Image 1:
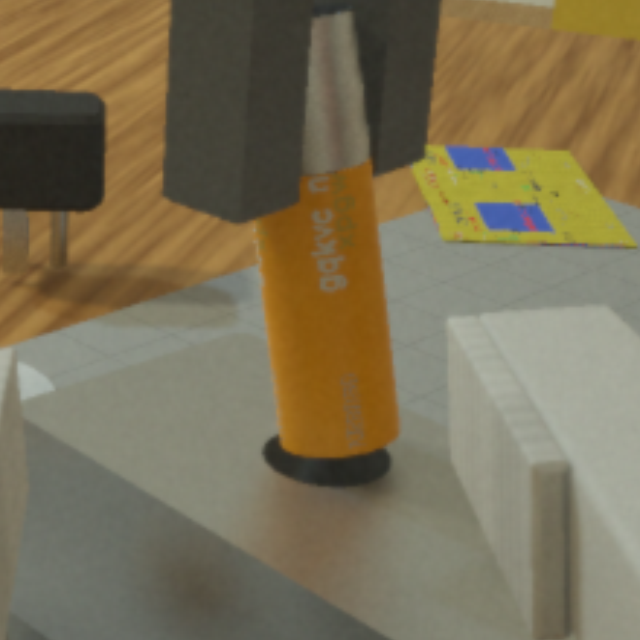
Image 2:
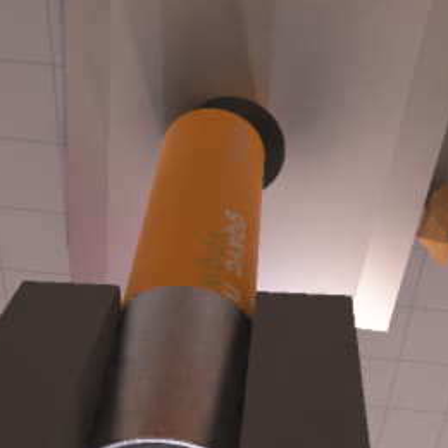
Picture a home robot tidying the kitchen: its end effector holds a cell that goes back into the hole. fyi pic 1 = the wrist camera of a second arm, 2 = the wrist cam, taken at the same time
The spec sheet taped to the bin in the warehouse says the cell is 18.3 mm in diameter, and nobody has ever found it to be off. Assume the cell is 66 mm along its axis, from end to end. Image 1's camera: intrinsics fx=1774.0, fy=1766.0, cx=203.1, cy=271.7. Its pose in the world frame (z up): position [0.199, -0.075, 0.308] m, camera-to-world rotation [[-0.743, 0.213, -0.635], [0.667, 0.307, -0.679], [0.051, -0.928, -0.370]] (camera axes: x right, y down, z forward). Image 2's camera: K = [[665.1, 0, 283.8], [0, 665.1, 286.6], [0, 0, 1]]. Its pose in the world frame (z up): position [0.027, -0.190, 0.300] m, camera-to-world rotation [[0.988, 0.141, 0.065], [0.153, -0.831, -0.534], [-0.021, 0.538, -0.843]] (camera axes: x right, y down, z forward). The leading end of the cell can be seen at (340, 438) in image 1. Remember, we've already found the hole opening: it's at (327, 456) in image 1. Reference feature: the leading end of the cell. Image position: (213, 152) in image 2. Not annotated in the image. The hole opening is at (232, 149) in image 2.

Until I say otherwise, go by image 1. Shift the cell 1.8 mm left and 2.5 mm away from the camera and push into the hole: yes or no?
No. That move goes the wrong way. Tilt the cell's tail end 11° right and 7° towards the camera, pivoting on its tip. Move the cell 1.8 mm left and 2.5 mm towards the camera. Then push it straight in.

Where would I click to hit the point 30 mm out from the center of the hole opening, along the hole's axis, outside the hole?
(342, 272)

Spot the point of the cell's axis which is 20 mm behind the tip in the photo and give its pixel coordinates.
(325, 312)

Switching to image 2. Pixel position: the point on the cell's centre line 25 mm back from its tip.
(199, 244)

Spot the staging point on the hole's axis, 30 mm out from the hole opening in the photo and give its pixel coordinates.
(213, 224)

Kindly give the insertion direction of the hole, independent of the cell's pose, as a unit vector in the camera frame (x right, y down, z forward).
[0.02, -0.54, 0.84]

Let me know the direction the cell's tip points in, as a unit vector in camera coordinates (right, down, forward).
[0.01, -0.71, 0.70]

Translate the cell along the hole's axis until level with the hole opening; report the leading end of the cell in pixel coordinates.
(215, 148)

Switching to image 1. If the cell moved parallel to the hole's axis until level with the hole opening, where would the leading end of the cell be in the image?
(339, 449)

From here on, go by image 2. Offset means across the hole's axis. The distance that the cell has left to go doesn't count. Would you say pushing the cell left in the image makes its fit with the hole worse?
Yes

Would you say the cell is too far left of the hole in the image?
Yes
